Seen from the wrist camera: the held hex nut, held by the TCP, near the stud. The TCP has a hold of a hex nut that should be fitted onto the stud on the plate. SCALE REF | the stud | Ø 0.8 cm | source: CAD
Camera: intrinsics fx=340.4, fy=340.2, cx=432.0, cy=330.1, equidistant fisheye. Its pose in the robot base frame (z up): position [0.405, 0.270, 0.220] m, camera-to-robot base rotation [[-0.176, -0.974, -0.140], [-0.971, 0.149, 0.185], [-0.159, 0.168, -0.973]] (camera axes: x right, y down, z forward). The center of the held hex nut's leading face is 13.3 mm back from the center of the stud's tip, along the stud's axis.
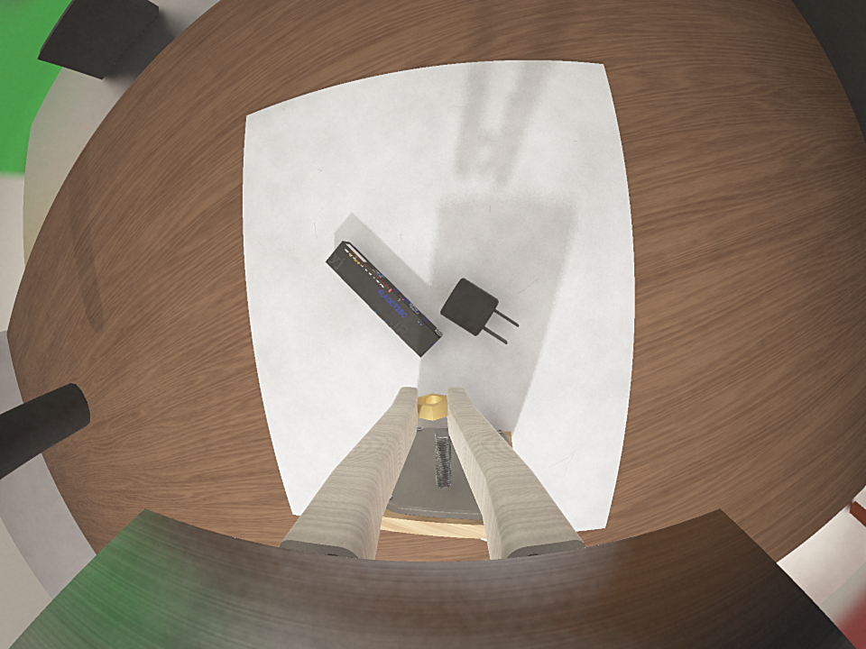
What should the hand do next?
Tilt the hex nut's back end 2° to the right and 2° away from the viewer, pivoting on its leading end. Move the hex nut 4.2 mm to the right and 6.0 mm away from the viewer. Then push it straight on.
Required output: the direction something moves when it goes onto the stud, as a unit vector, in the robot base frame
[-0.99, 0.15, 0.00]
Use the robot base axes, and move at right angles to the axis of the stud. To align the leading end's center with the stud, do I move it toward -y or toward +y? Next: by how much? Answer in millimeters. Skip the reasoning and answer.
-y, 3.2 mm
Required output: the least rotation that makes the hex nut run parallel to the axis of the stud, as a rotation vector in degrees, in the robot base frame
[0, 3, -2]
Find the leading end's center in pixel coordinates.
(433, 413)
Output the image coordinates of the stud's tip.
(442, 433)
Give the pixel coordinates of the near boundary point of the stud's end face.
(442, 437)
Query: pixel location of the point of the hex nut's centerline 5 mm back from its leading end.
(432, 403)
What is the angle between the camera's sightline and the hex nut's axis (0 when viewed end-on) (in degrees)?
64°
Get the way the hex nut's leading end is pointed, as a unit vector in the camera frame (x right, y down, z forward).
[0.07, 0.98, 0.20]
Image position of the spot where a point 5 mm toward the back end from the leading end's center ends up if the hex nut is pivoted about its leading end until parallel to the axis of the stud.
(432, 403)
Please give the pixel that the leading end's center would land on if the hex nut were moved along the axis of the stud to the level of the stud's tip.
(433, 439)
